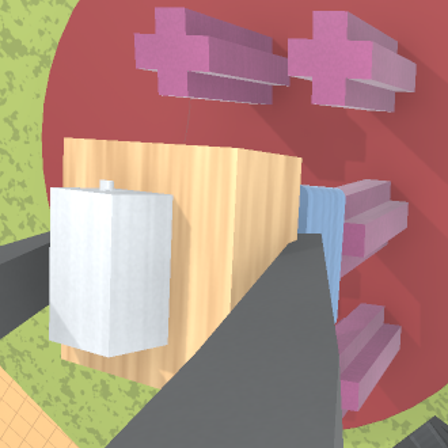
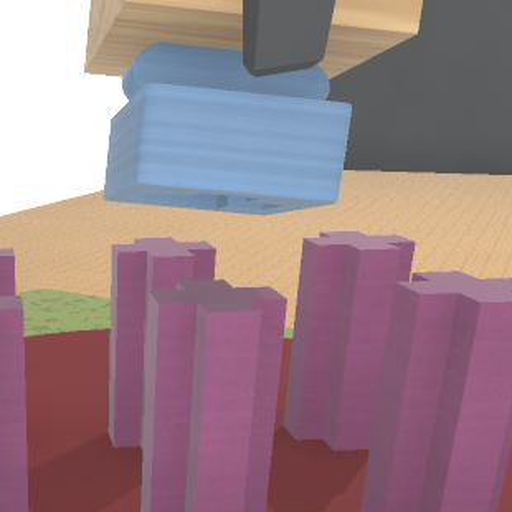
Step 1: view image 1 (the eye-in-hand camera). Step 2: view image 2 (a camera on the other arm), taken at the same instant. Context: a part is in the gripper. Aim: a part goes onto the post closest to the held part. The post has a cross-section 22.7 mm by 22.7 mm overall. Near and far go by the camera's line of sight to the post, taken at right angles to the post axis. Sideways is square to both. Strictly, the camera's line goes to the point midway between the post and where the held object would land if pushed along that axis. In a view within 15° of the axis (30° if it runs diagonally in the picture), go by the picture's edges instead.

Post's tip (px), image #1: (325, 236)
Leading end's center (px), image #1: (284, 251)
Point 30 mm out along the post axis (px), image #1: (274, 261)
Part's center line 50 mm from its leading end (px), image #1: (97, 269)
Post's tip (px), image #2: (215, 294)
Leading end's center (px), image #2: (208, 201)
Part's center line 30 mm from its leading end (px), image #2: (230, 23)
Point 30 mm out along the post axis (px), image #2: (227, 118)
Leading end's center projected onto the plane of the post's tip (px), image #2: (203, 289)
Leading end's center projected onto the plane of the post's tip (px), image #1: (310, 239)
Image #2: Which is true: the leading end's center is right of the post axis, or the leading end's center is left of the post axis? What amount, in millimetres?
Left, 2.3 mm
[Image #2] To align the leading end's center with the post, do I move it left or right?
Right
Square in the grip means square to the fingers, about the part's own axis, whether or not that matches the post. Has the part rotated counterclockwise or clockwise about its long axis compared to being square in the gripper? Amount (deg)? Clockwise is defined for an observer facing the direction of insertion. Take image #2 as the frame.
Clockwise, 4.6 degrees
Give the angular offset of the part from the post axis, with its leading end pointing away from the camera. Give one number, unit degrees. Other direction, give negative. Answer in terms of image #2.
-13.7
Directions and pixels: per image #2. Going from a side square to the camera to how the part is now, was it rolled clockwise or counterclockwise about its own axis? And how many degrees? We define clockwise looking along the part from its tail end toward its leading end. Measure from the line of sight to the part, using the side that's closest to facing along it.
Counterclockwise, 16.4 degrees
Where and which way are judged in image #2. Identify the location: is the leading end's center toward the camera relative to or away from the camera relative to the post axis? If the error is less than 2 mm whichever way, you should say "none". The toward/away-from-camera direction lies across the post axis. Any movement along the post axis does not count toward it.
Away
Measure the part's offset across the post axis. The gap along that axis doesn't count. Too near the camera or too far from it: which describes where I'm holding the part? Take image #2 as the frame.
Too far from it.
